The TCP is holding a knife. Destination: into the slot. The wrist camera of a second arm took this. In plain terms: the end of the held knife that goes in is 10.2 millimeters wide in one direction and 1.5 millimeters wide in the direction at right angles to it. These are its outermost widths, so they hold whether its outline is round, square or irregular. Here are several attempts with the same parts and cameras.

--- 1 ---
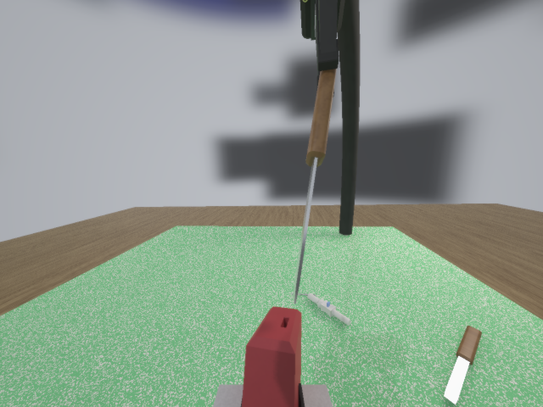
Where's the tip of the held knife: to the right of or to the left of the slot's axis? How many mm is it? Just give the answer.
right, 4 mm
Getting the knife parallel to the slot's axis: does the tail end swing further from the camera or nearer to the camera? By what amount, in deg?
nearer, 3°
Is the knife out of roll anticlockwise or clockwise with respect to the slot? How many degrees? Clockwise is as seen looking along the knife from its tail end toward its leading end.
anticlockwise, 9°
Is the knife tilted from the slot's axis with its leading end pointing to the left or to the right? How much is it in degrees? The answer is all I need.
left, 8°
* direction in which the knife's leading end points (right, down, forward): [-0.19, 0.95, -0.26]

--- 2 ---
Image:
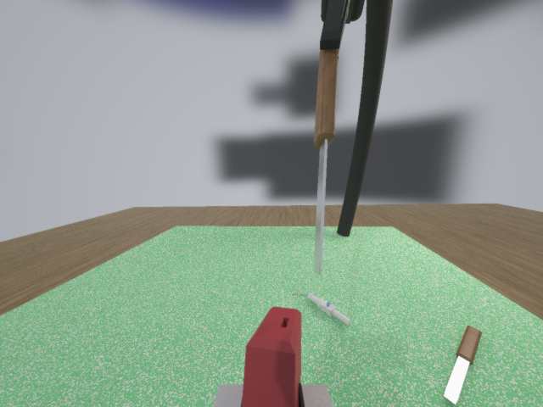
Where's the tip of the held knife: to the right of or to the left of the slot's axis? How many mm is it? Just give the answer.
right, 15 mm
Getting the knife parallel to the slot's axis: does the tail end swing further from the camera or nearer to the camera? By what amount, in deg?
0°
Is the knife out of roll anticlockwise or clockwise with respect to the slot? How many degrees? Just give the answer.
anticlockwise, 13°
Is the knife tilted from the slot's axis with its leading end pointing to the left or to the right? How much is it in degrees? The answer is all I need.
left, 3°
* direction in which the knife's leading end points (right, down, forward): [-0.10, 0.97, -0.21]
